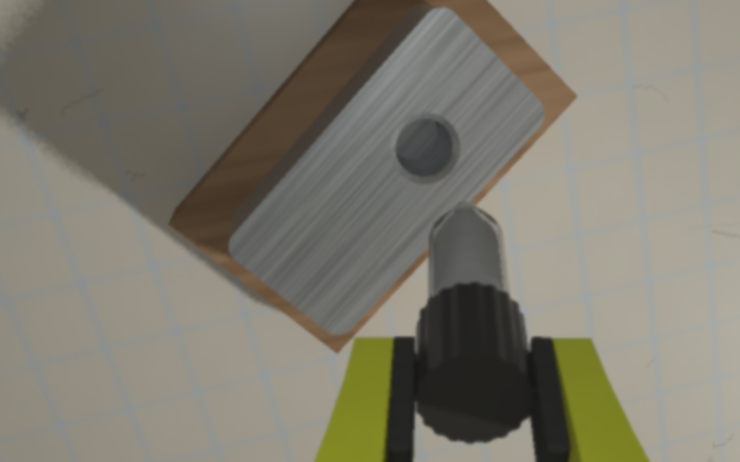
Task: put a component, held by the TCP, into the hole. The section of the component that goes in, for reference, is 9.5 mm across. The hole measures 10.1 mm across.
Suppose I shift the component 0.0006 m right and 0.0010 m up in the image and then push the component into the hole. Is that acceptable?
Not yet. Swing the component's tail end 9° right and 14° up in the image, pivoting on its leading end. Then make that move, and push it straight in.
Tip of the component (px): x=464, y=208
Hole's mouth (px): x=425, y=149
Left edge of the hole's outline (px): x=396, y=150
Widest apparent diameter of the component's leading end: 18 px
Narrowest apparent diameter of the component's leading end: 16 px
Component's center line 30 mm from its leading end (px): x=471, y=344
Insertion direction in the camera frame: [-0.17, -0.38, 0.91]
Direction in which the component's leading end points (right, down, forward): [0.00, -0.60, 0.80]
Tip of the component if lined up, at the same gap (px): x=468, y=201
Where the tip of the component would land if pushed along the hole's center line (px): x=422, y=154
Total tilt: 17°
